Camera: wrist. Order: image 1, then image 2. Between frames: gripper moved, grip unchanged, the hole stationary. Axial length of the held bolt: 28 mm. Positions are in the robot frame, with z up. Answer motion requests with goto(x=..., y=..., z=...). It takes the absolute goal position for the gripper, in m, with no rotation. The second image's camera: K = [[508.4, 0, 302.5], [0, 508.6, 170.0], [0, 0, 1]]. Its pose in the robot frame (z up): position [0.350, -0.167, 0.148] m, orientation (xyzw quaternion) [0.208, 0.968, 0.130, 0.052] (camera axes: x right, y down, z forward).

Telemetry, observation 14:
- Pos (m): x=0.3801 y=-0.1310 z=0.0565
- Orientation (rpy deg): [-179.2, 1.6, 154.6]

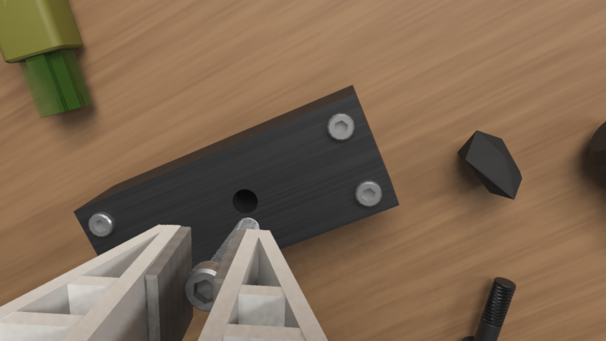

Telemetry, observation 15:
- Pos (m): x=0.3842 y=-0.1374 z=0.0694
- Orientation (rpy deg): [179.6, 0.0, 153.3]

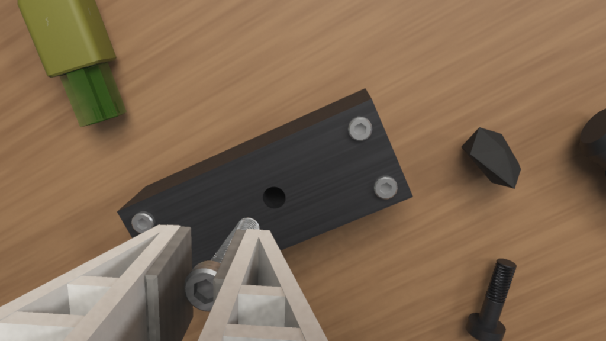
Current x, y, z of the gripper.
x=0.3842 y=-0.1374 z=0.0694
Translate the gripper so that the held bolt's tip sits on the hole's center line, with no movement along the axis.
goto(x=0.3822, y=-0.1348, z=0.0694)
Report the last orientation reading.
[179.6, 0.0, 153.3]
